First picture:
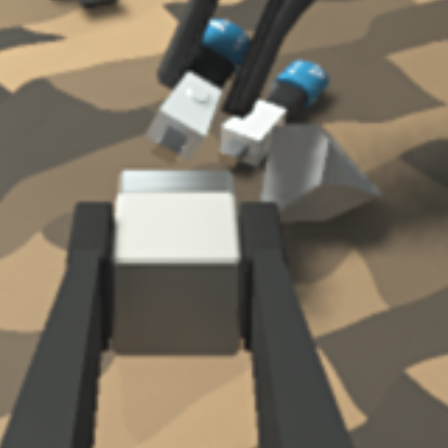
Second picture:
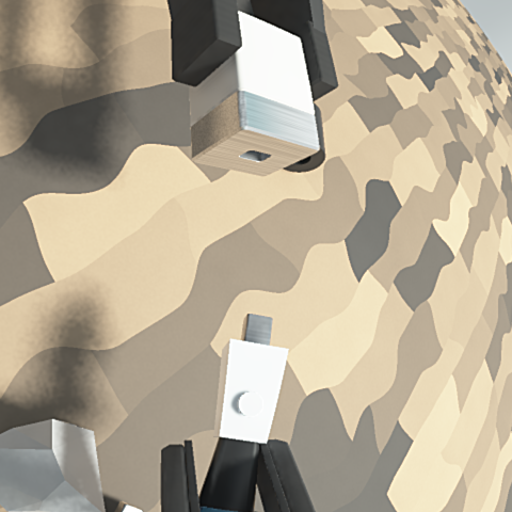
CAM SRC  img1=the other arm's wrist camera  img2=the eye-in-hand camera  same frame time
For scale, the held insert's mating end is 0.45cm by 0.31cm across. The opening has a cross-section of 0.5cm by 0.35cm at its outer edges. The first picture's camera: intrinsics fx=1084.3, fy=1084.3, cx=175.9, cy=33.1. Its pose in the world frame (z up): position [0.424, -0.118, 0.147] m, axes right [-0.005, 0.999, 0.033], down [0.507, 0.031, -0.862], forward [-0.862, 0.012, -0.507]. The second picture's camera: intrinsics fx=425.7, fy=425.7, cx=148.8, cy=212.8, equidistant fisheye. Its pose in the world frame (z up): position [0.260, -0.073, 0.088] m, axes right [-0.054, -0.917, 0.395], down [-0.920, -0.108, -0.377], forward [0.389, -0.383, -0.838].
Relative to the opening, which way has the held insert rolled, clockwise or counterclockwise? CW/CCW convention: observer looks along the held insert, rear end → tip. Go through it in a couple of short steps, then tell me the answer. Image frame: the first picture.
Across its tip, its midline runs from [153, 147] to [175, 160]
Matched to the opening, that would run from [152, 151] to [176, 156]
So it's rolled about 26° counterclockwise
Final answer: Counterclockwise
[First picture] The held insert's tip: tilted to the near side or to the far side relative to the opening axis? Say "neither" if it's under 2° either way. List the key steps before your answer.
Tip at [164, 153]
30 mm back along its center line: [213, 65]
If it were straight, that would be at [166, 83]
The difference has a component of 22.4 px to the near side
At about 4.55 px/mm, that's 22.4 / 4.55 = 4.9 mm
Its rear end leans asin(4.9 / 30) = 9° that way, so its tip points to the far side
Final answer: Far side
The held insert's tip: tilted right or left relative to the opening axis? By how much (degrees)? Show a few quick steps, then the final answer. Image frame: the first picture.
Tip at [164, 153]
30 mm back along its center line: [213, 65]
If it were straight, that would be at [166, 83]
The difference has a component of 46.6 px right
At about 4.98 px/mm, that's 46.6 / 4.98 = 9.4 mm
Its rear end leans asin(9.4 / 30) = 18° that way, so its tip points left
Final answer: 18° left
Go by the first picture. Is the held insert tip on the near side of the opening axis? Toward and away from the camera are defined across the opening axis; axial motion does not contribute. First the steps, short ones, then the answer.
The first picture: tip at [164, 153], opening at [176, 215]
The second picture: tip at [258, 317], opening at [255, 156]
Let g be the gap along the axis, d the offset away from the first picture's camera, and s the offset to the right in the first picture
s ≈ -2.0 mm
In the first picture it looks 10.7 mm out along the axis: 0.52 g - 0.85 d - 0.01 s = 10.7
In the second picture it looks 26.6 mm out along the axis: 0.93 g + 0.29 d - 0.24 s = 26.6
Solving: g = 26.9 mm, d = 3.9 mm
Final answer: No
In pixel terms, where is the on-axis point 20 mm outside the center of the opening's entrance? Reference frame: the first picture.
[176, 152]
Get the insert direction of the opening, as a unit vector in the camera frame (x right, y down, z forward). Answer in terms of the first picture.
[0.00, 0.37, -0.93]
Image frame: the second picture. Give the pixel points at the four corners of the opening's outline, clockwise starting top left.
[238, 156], [250, 149], [273, 155], [260, 162]
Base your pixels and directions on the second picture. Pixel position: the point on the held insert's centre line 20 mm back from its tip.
[239, 437]
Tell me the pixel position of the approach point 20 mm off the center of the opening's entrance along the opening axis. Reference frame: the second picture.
[262, 273]
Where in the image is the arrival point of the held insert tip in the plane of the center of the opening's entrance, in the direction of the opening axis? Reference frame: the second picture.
[251, 165]
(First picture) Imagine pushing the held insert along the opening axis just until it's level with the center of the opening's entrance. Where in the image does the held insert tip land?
[162, 236]
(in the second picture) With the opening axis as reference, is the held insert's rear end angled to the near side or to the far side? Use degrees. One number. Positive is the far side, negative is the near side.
-19
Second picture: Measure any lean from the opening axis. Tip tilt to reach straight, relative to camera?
19° toward the camera.
